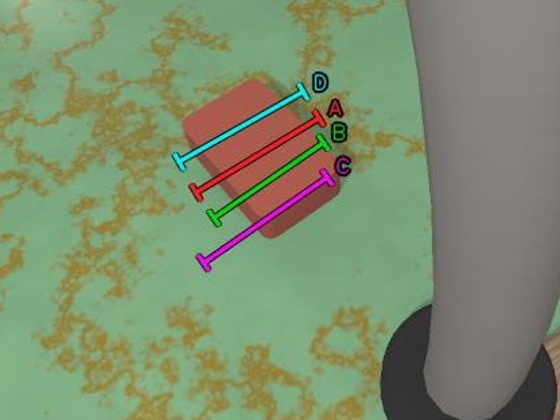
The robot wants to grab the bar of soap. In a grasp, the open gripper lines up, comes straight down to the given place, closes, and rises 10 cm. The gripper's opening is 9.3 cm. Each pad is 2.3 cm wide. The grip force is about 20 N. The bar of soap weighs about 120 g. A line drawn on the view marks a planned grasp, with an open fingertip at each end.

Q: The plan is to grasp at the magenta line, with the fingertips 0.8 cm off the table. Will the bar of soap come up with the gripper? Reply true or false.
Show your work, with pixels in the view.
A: Open fingertips: (203, 262) and (327, 177)
Way in: a finger hits the bar of soap at (315, 148).
Answer: false
